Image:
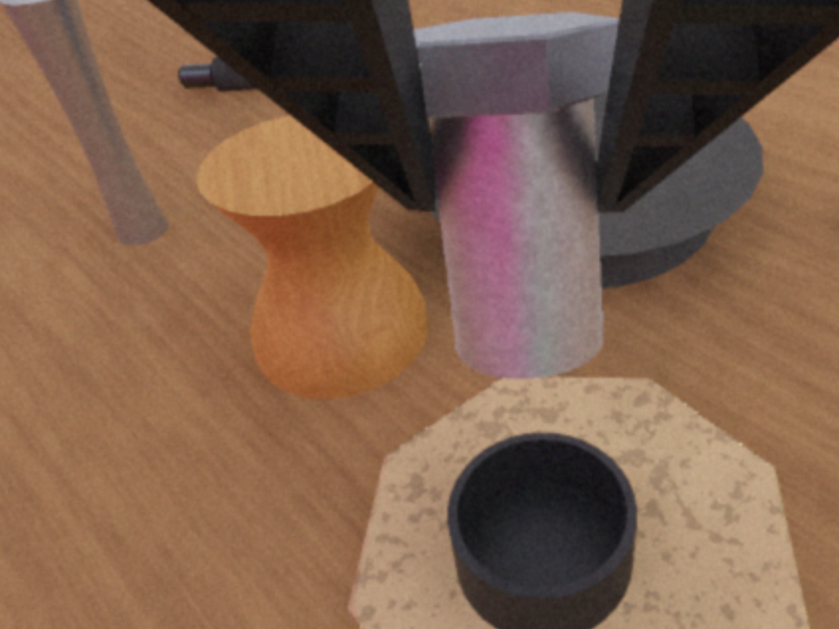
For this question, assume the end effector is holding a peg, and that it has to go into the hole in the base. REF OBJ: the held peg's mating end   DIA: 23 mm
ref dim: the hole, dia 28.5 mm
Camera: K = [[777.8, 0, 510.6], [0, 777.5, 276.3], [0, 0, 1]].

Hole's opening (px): (541, 507)
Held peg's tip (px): (529, 340)
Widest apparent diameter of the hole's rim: 170 px
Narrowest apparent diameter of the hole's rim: 147 px
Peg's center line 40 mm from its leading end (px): (508, 82)
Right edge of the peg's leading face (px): (602, 335)
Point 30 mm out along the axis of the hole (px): (535, 387)
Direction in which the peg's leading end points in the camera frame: [0.08, 0.92, 0.39]
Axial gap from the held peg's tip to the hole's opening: 27.8 mm
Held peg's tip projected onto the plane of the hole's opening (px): (535, 450)
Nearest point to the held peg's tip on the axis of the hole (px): (536, 397)
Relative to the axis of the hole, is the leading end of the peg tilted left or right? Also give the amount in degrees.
Right, 1 degree
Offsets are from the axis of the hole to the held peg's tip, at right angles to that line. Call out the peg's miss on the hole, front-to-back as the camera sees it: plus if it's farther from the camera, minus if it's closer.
+11.7 mm
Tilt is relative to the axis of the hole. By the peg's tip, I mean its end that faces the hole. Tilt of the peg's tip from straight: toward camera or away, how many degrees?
Toward, 17°
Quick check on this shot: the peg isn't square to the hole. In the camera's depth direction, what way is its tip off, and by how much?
Toward the camera, 17°
